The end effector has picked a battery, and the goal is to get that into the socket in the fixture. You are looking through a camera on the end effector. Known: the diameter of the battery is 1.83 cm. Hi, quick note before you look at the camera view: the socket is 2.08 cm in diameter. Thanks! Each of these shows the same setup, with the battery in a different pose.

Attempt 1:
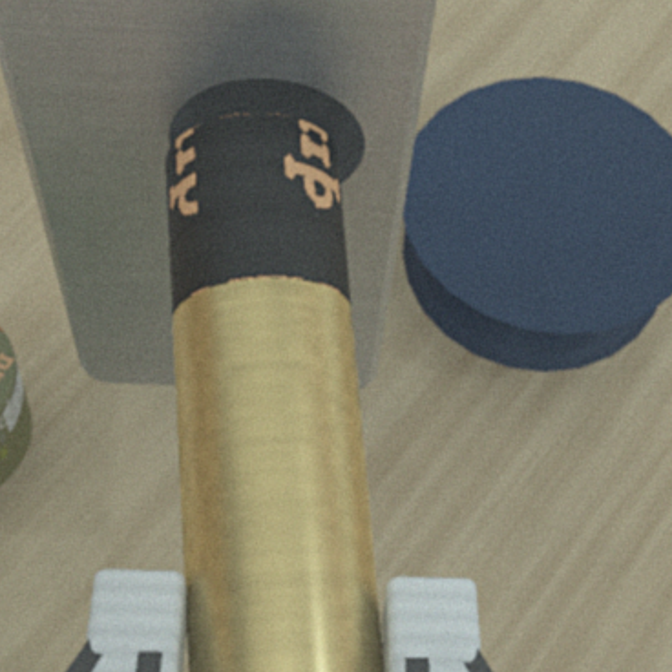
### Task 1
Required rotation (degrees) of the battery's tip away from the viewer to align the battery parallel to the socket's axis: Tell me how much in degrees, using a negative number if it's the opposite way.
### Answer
+6

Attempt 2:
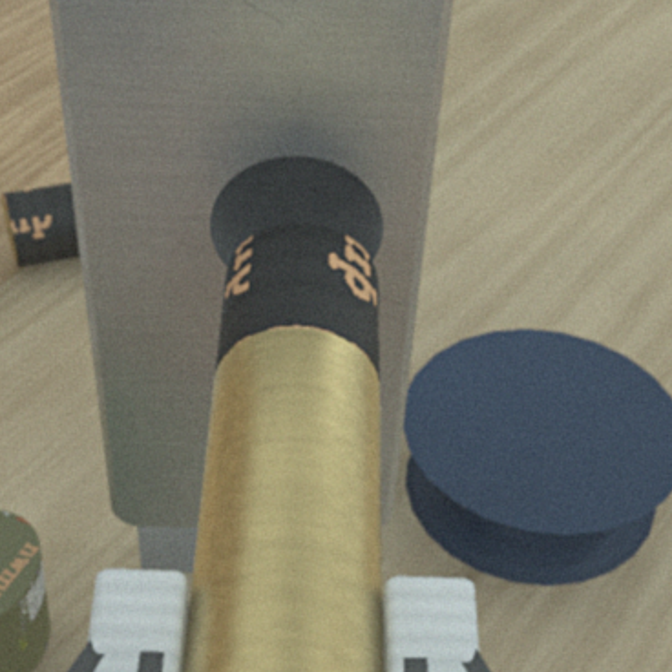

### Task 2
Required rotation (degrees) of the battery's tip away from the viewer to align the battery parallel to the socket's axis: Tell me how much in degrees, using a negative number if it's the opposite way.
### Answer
-1

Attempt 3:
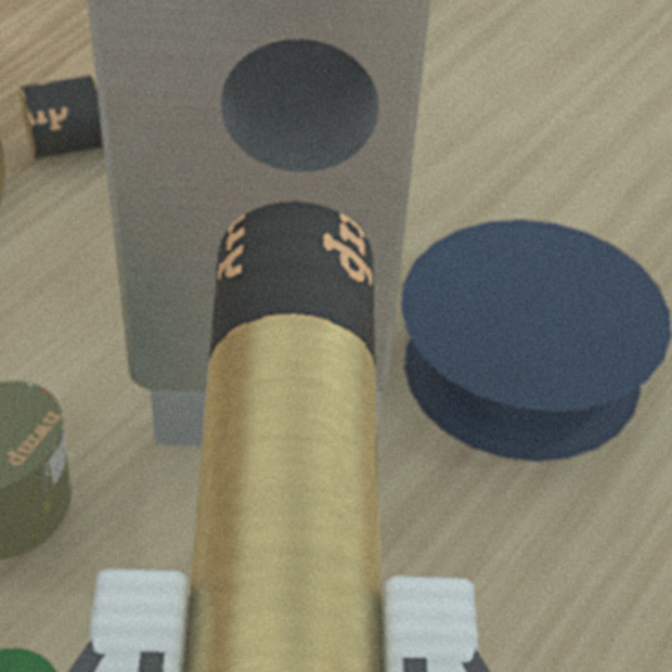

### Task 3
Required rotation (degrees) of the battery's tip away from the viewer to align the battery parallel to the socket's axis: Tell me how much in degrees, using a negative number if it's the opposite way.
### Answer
0

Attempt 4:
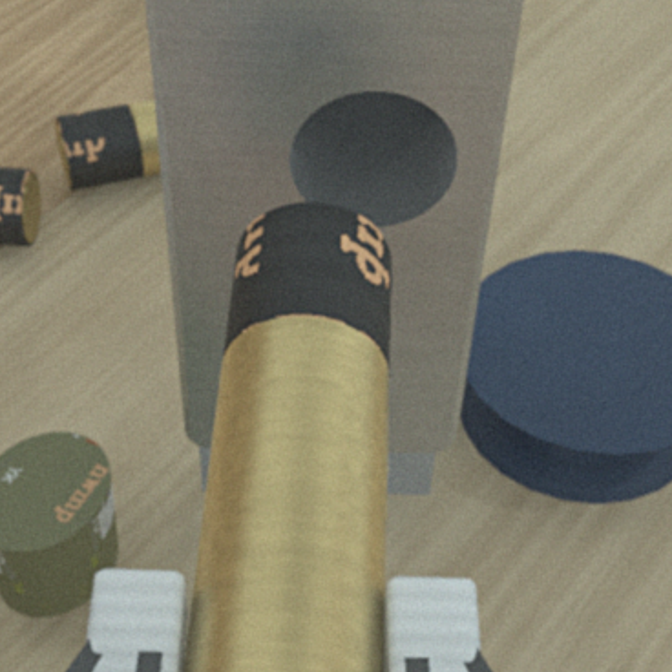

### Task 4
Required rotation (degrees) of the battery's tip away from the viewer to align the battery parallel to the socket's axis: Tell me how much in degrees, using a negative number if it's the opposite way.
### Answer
0

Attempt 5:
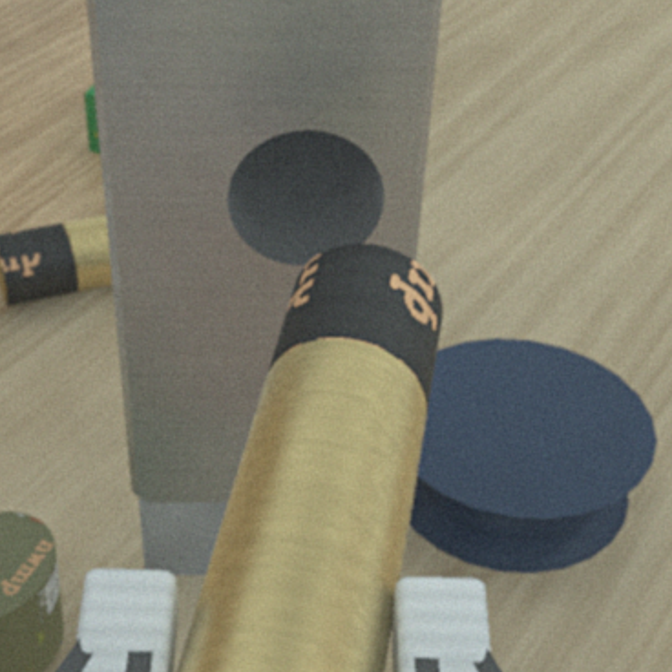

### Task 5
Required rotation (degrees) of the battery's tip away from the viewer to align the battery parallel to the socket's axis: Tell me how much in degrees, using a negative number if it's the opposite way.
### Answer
-1

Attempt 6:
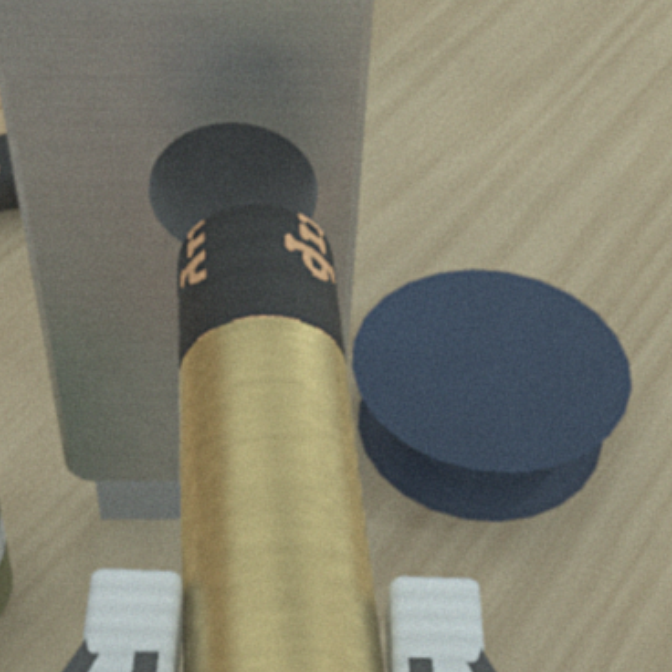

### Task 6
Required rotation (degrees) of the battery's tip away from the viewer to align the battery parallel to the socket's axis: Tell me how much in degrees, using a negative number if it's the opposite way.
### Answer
0

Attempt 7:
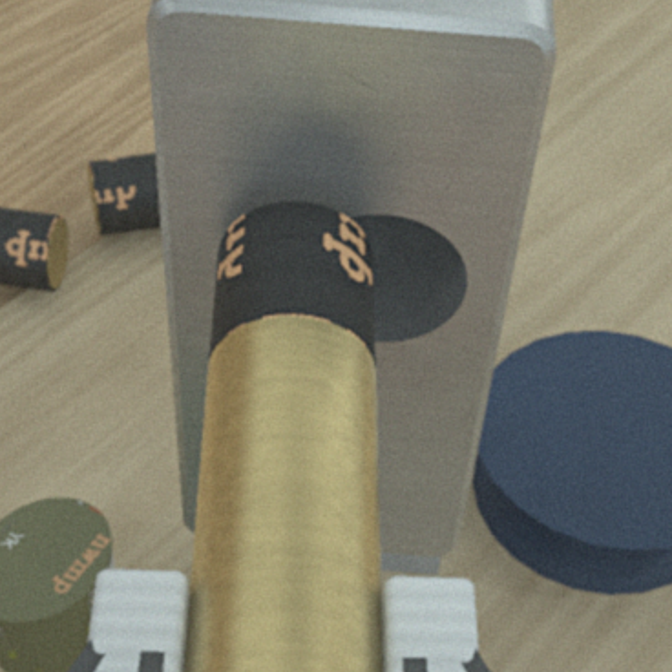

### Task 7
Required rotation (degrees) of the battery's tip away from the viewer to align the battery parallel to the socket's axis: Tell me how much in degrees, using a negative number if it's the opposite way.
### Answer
0
